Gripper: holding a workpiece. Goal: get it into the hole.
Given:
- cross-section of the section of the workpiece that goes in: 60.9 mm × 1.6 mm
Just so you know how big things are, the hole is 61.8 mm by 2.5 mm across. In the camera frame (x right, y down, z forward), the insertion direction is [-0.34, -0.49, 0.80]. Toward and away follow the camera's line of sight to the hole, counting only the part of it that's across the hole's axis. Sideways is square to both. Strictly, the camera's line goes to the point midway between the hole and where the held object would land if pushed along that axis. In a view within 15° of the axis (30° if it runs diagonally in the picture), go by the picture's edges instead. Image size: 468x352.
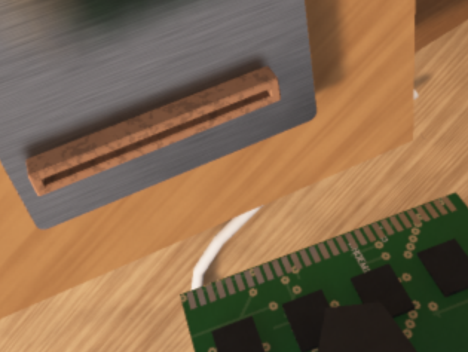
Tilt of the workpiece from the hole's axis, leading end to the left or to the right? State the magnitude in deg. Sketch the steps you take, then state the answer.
Leading end at [321, 243]
10 mm back along its center line: [343, 286]
If it were straight, that would be at [347, 284]
The difference has a component of 3.9 px to the left
At about 5.21 px/mm, that's 3.9 / 5.21 = 0.7 mm
Its tail end leans asin(0.7 / 10) = 4° that way, so its leading end points to the right
So: Right, 4 degrees

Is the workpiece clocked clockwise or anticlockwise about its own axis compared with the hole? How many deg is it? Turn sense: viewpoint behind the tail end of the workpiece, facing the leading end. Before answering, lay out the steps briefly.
Across its leading end, its midline runs from [184, 294] to [450, 195]
Matched to the hole, that would run from [184, 294] to [450, 195]
So it's rolled about 0°
So: 0 degrees

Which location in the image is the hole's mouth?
[161, 136]

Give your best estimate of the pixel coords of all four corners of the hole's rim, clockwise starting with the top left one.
[43, 179], [269, 90], [270, 96], [46, 186]

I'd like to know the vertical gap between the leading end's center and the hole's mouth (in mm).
44.9 mm

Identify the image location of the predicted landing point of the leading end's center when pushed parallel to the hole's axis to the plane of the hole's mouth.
[238, 109]
